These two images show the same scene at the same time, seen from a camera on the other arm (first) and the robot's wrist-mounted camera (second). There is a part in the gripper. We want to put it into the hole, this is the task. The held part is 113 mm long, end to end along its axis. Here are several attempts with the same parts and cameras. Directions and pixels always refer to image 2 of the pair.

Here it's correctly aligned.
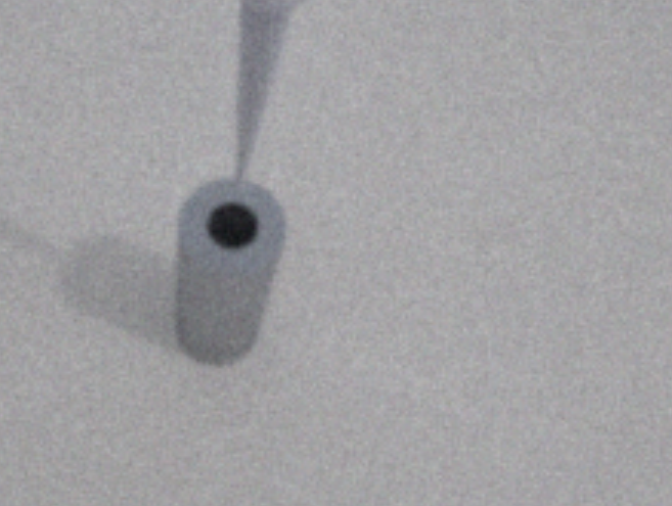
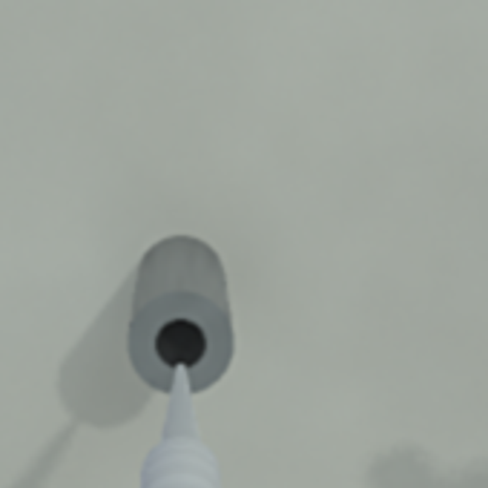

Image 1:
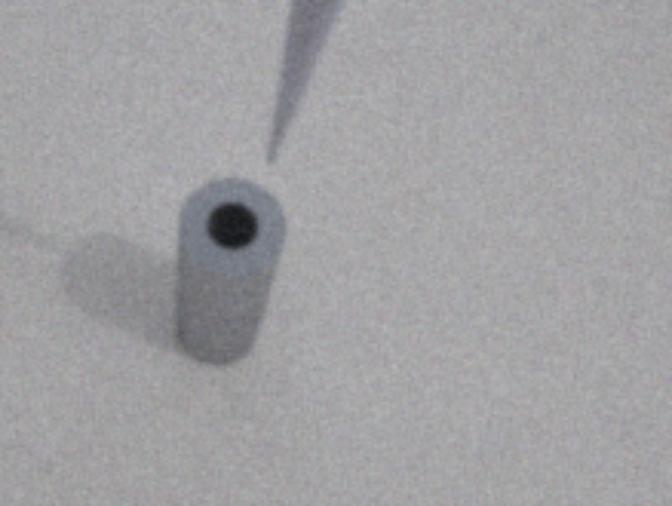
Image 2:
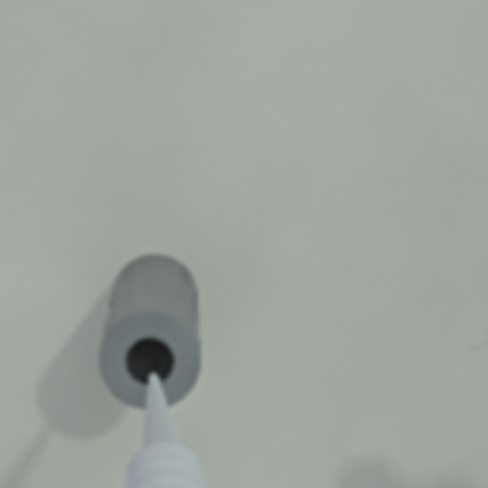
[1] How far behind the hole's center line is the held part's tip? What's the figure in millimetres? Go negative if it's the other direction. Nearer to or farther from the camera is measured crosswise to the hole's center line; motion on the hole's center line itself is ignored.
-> -4.4
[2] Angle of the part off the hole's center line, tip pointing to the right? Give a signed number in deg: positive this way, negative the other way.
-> -2.7
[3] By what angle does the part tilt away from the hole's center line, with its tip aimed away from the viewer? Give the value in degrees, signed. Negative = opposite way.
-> 1.3
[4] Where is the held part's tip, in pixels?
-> (153, 377)
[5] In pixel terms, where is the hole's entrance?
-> (149, 361)
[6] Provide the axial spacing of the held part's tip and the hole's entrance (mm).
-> 25.0 mm

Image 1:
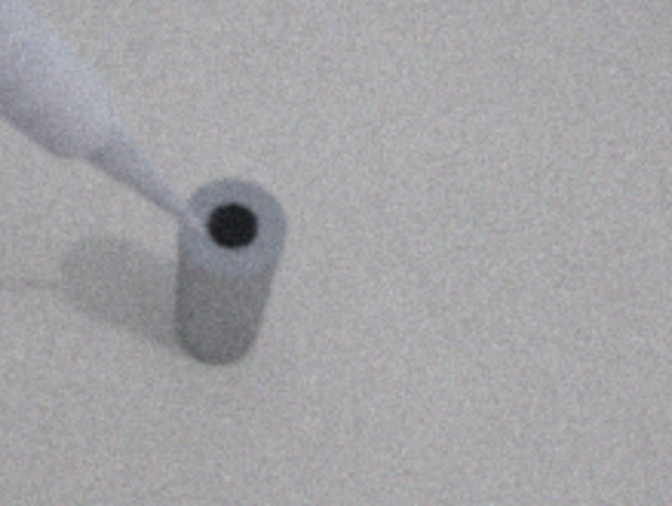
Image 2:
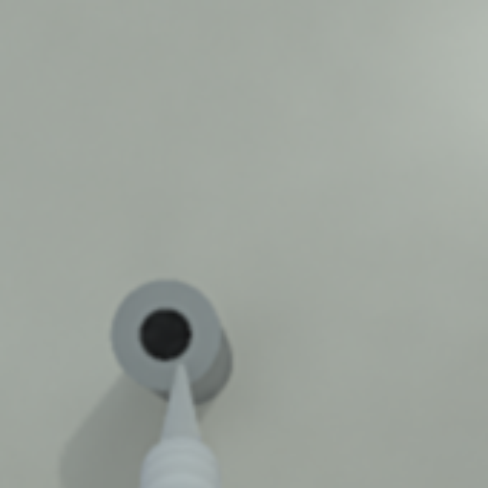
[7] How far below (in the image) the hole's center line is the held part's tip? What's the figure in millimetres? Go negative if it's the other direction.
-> 6.8
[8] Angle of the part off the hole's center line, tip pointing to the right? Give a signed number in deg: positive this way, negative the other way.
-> -4.4
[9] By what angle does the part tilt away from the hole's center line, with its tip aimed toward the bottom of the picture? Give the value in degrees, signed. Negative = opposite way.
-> -21.3
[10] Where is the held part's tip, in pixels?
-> (180, 368)
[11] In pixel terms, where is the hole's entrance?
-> (165, 334)
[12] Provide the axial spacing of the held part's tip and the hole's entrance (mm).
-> 7.8 mm

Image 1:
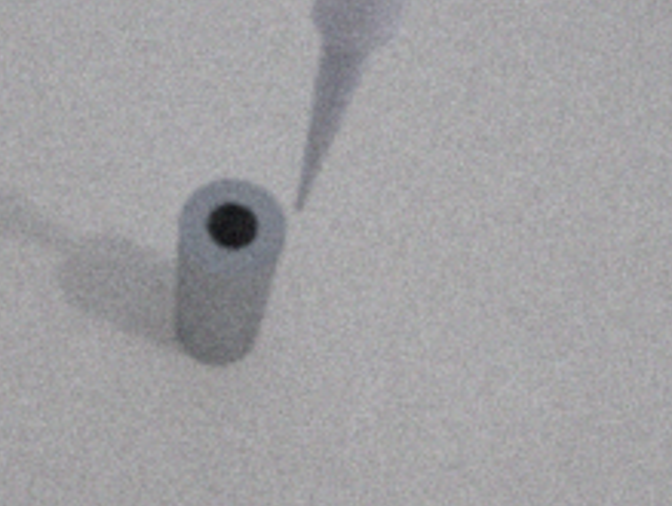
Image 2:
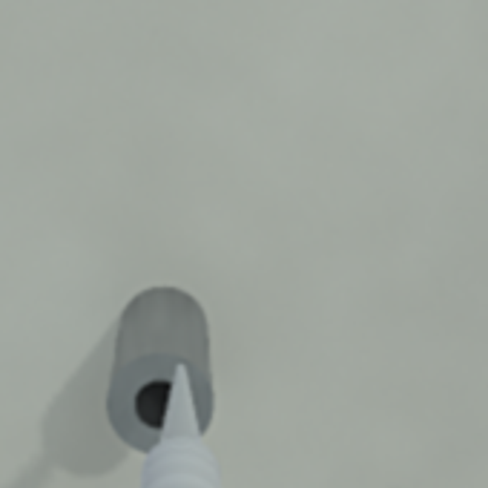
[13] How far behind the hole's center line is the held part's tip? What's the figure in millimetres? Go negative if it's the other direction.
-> -10.5
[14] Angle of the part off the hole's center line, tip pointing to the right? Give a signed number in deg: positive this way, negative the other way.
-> 0.1
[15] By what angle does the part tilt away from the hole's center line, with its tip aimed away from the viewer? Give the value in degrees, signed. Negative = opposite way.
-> 0.0
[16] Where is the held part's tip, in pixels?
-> (180, 368)
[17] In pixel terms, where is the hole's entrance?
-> (160, 404)
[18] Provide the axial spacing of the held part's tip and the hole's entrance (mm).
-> 10.9 mm

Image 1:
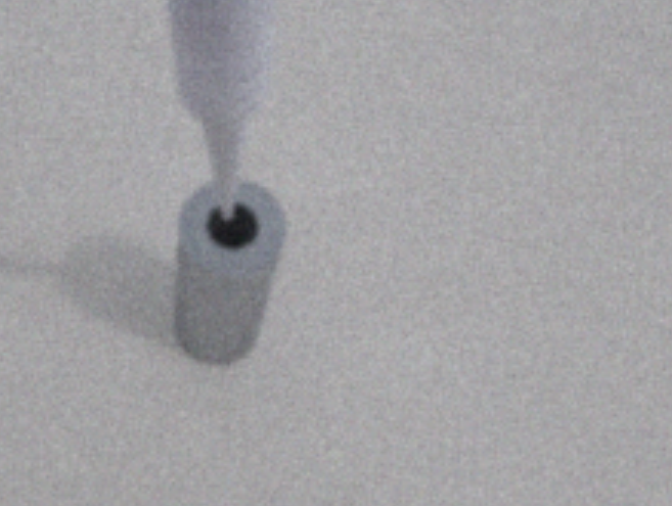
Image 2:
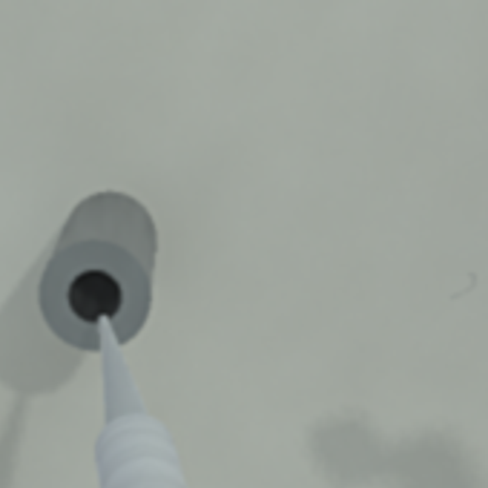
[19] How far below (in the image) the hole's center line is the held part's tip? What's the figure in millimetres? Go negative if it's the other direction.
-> 2.1
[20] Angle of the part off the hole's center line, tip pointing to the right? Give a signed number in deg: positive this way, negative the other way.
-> -7.7
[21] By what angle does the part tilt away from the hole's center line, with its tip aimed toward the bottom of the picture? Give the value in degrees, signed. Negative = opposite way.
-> -5.8
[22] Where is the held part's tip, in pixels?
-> (103, 320)
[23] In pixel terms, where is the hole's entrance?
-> (95, 296)
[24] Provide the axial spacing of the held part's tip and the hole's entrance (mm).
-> 8.7 mm
